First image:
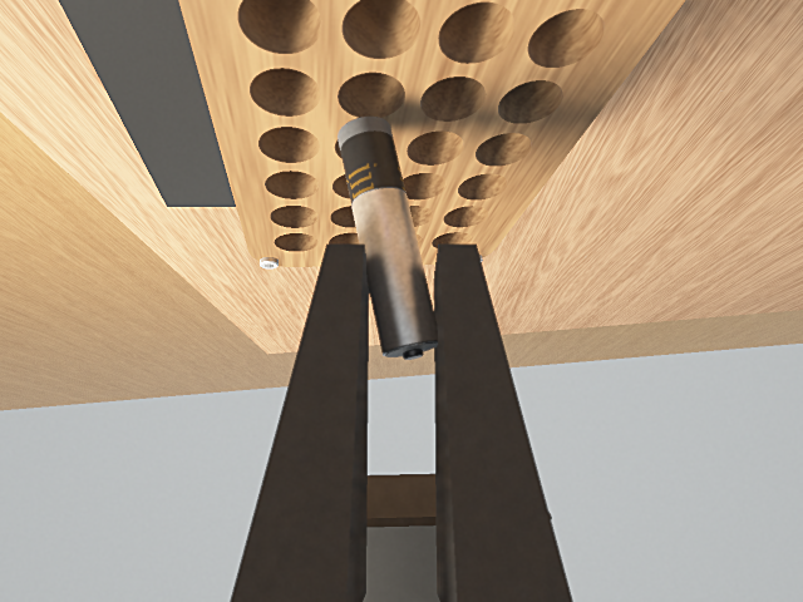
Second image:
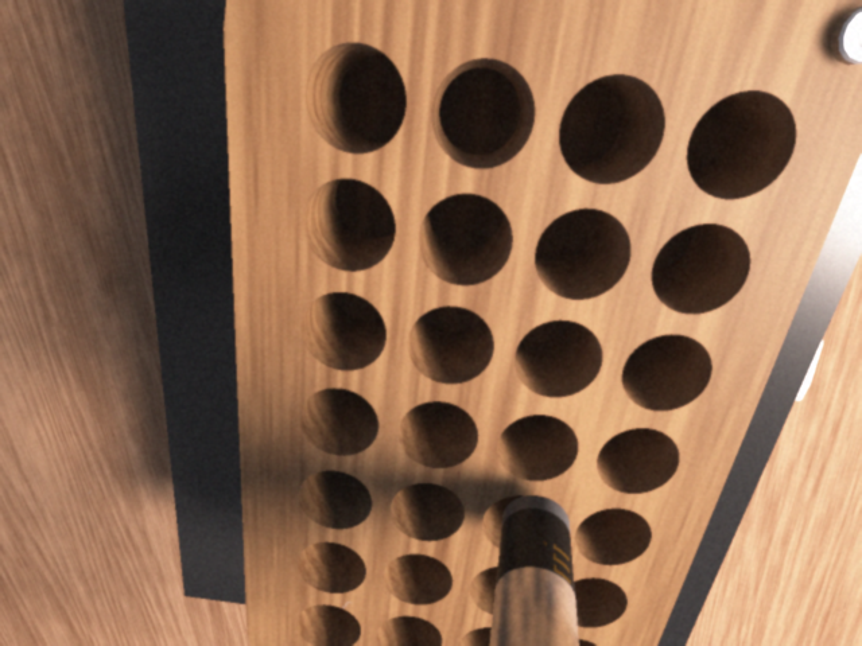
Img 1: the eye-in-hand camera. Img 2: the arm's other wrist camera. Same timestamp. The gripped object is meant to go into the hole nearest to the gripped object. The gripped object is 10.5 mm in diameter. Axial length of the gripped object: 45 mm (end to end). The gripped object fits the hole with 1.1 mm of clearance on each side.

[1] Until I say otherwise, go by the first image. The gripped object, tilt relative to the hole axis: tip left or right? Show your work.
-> Tip at (363, 131)
30 mm back along its center line: (395, 275)
If it were straight, that would be at (374, 274)
The difference has a component of 21.4 px right
At about 5.61 px/mm, that's 21.4 / 5.61 = 3.8 mm
Its tail end leans asin(3.8 / 30) = 7° that way, so its tip points left
Final answer: left
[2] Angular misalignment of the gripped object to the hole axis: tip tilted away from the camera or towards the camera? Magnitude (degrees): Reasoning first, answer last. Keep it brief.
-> If it were straight, the gripped object would be seen about 53° from end-on
It's seen about 57° from end-on
Its tail end leans 57 - 53 = 4° away from the camera, so its tip points towards the camera
Final answer: 4° towards
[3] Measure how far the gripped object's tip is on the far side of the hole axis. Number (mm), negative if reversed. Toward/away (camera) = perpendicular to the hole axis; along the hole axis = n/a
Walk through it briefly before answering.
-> The first image: tip at (363, 131), hole at (371, 97)
The second image: tip at (535, 521), hole at (519, 525)
Let g be the gap along the axis, d the offset away from the first image's camera, and s the offset to the right in the first image
s ≈ -2.0 mm
In the first image it looks 6.1 mm out along the axis: 0.77 g + 0.64 d + 0.01 s = 6.1
In the second image it looks -0.4 mm out along the axis: 0.69 g - 0.71 d - 0.09 s = -0.4
Solving: g = 4.0 mm, d = 4.7 mm
Final answer: 4.7
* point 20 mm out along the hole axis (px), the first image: (379, 190)
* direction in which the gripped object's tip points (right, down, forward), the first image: [-0.21, -0.95, 0.25]
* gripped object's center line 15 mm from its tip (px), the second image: (534, 597)
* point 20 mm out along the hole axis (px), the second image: (533, 634)
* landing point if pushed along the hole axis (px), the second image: (532, 503)
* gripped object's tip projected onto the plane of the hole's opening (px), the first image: (362, 114)
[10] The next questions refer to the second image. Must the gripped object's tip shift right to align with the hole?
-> no
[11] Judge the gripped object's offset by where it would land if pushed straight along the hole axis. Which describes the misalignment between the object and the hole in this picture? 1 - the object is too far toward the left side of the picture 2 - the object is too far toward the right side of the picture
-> 2
